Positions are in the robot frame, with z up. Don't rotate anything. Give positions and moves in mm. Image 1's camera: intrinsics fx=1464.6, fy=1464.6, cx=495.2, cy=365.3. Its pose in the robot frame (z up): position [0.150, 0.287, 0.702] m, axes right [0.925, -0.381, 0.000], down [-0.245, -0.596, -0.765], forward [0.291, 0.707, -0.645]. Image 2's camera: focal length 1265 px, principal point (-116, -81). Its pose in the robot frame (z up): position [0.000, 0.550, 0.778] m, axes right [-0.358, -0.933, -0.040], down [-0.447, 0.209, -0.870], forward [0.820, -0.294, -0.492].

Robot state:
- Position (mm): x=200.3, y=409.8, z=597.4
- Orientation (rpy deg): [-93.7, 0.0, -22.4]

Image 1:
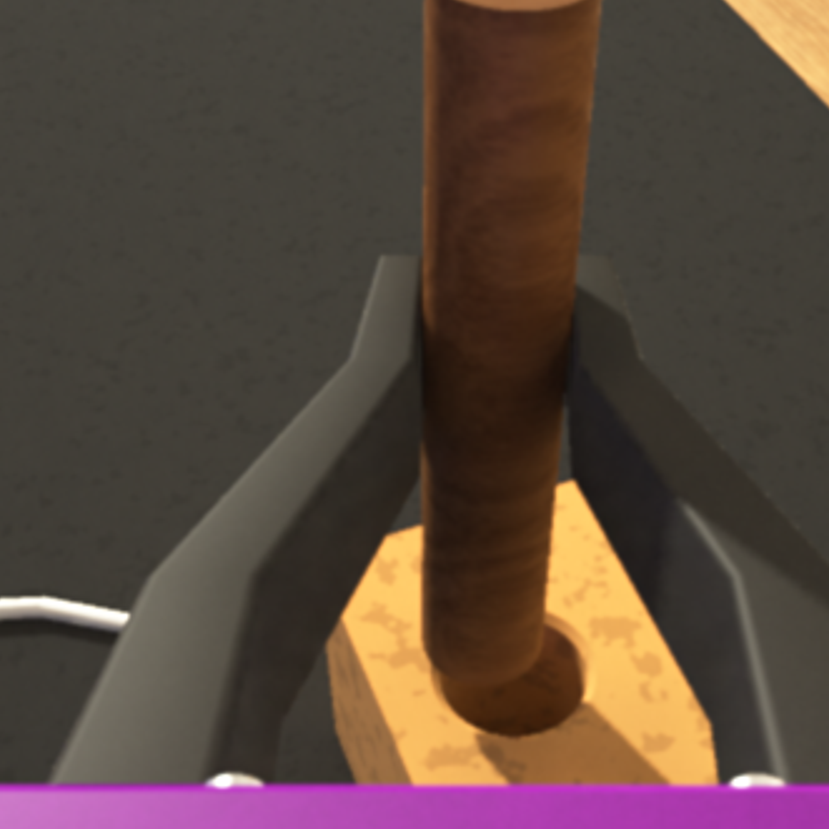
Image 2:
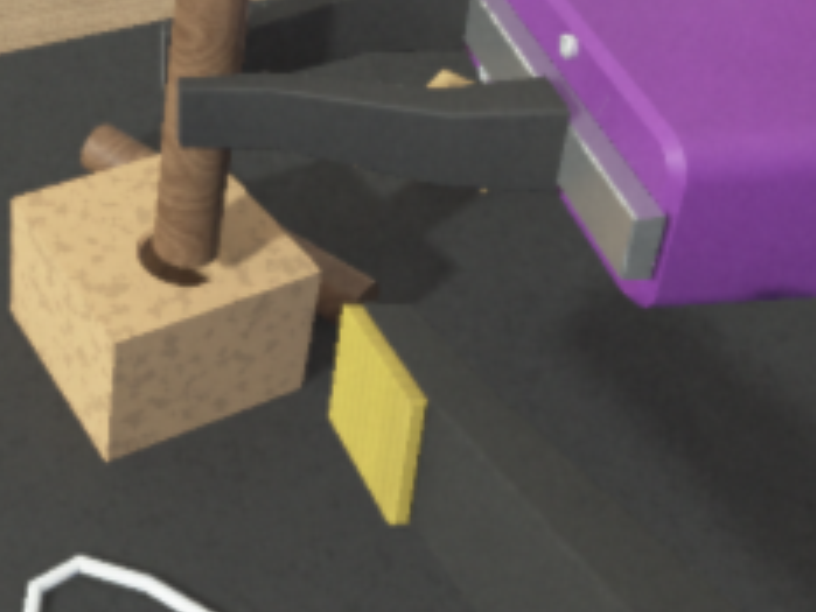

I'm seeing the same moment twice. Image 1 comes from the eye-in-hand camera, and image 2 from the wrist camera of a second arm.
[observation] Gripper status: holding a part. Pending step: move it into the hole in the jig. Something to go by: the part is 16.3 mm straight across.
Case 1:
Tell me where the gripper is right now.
x=200.3, y=409.8, z=597.4
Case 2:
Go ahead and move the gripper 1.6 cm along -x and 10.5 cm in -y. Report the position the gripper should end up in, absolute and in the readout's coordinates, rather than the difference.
x=184.3, y=304.8, z=597.4
